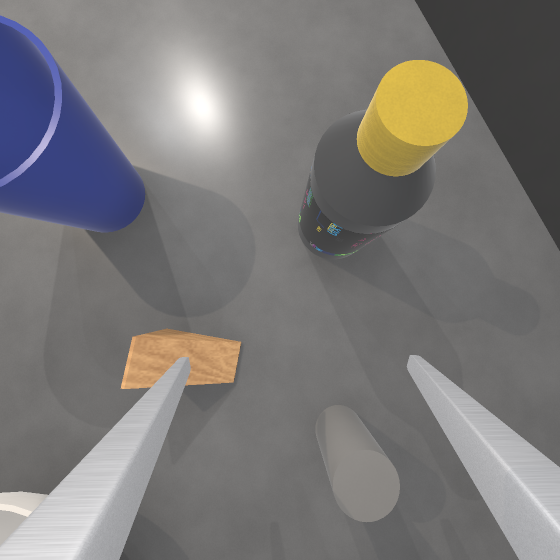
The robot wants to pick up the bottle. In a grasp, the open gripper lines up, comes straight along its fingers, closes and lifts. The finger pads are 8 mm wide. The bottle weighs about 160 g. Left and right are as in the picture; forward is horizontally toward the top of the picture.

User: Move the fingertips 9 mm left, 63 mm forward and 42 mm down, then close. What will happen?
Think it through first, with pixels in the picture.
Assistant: Open fingertips: [202, 240] and [353, 240]
Their height above the table: 37 mm
Way in: a finger hits the bottle at [363, 241].
Answer: A finger hits the bottle on the way in.

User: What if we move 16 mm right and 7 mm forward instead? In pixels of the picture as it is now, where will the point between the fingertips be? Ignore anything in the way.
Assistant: [337, 344]

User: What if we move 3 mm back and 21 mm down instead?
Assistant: [295, 357]
